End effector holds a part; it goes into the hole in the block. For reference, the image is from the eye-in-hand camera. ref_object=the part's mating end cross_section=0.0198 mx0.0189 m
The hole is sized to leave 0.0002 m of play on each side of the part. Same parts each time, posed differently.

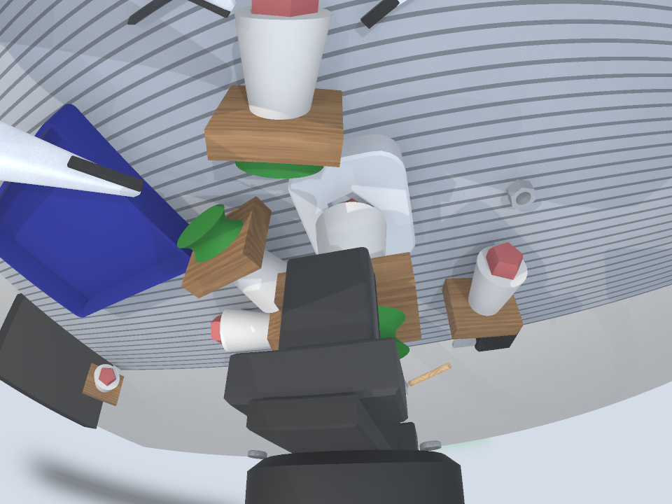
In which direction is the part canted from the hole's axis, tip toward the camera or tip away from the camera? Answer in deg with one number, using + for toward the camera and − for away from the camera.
0.0
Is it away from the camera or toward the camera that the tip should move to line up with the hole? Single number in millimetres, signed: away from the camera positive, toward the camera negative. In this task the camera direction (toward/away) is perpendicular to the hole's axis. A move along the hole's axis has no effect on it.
0
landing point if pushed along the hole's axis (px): (350,211)

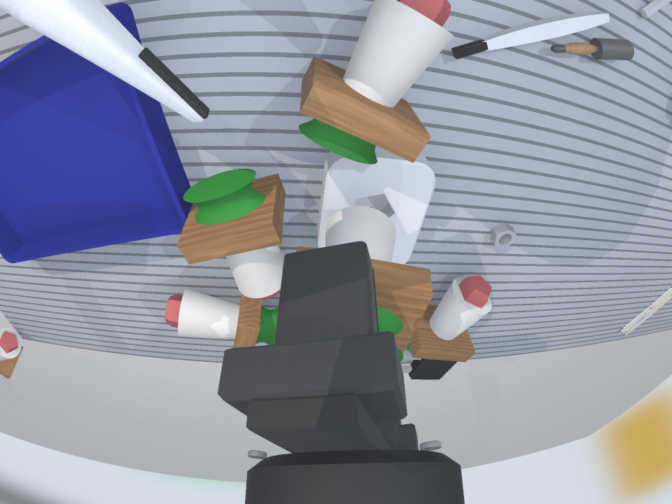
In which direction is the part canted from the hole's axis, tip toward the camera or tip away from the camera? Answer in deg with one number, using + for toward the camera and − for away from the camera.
-3.1
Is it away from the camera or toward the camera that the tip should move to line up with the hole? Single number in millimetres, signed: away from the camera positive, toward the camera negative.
2
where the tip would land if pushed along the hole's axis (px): (360,211)

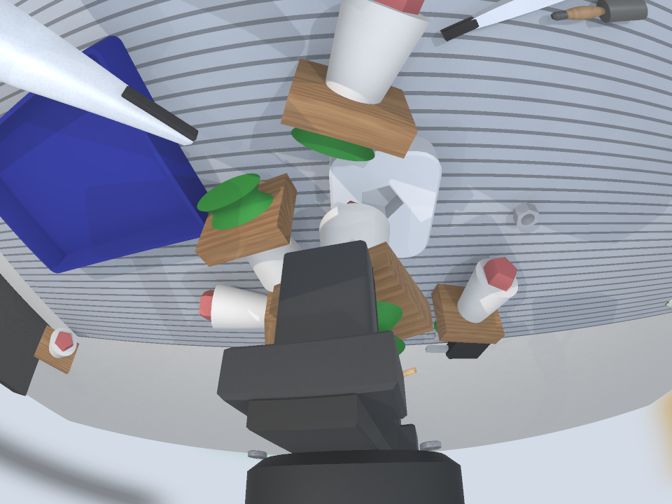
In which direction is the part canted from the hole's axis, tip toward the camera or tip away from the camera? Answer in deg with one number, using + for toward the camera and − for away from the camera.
-1.5
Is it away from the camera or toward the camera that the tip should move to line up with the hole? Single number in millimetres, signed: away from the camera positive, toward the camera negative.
2
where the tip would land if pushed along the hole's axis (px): (354,202)

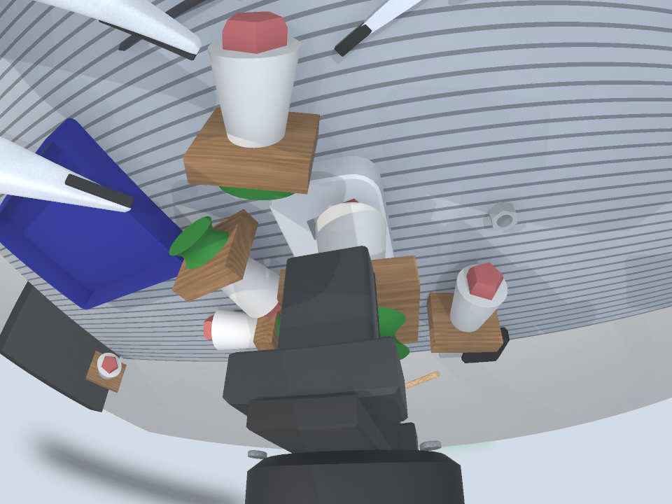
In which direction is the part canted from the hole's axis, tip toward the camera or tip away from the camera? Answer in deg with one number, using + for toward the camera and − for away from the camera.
-1.1
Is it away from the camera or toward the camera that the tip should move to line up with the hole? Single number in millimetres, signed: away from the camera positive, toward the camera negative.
11
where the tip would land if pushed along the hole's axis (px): (350,212)

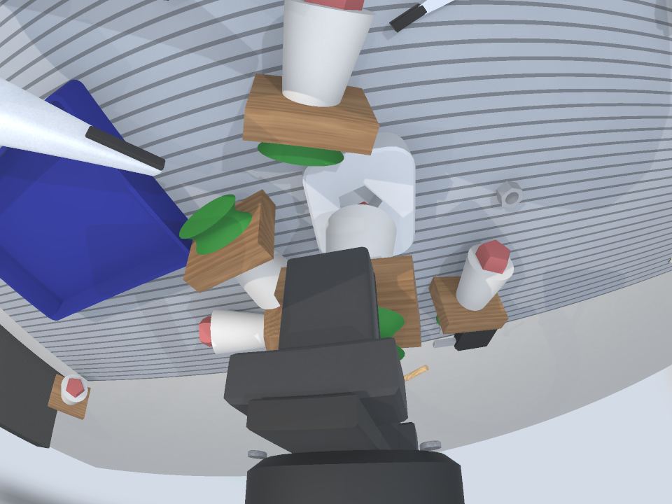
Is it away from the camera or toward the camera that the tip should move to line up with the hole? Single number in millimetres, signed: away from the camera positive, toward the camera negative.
0
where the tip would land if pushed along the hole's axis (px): (359,205)
